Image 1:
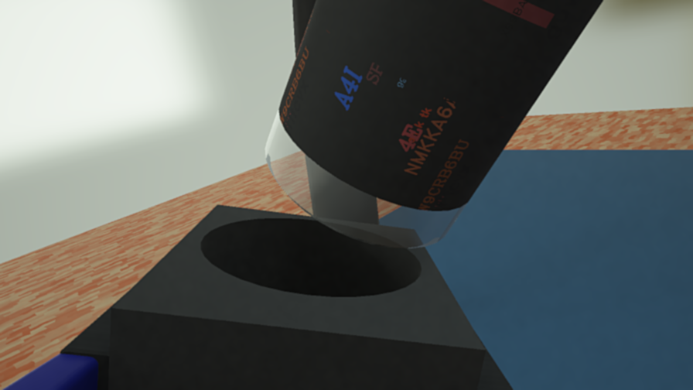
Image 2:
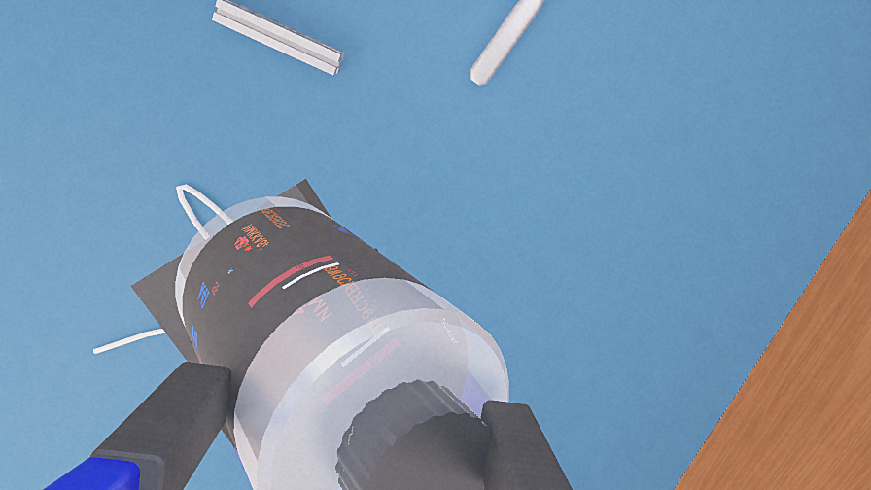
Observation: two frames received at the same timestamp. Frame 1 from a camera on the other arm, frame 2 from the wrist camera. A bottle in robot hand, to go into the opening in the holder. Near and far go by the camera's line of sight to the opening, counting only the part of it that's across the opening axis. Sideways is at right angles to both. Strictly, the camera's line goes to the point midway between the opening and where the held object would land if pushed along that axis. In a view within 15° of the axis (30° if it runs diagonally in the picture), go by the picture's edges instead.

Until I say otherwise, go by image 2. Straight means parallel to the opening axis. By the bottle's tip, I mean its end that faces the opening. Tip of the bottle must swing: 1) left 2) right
2

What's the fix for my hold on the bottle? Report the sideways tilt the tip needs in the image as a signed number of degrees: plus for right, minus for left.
25.1°

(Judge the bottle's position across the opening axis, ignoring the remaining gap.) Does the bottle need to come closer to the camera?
No.

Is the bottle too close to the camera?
Yes.
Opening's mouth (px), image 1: (313, 249)
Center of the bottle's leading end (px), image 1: (359, 182)
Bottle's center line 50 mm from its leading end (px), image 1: (443, 14)
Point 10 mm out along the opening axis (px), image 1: (318, 213)
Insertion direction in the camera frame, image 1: [-0.14, 0.97, 0.21]
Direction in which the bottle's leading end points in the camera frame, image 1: [-0.38, 0.77, 0.52]
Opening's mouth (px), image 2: (268, 312)
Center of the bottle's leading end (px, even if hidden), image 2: (267, 279)
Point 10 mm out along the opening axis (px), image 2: (264, 320)
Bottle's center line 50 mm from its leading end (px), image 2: (322, 346)
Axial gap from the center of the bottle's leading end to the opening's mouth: 17.4 mm
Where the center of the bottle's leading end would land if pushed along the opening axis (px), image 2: (274, 269)
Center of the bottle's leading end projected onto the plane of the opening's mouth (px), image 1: (350, 240)
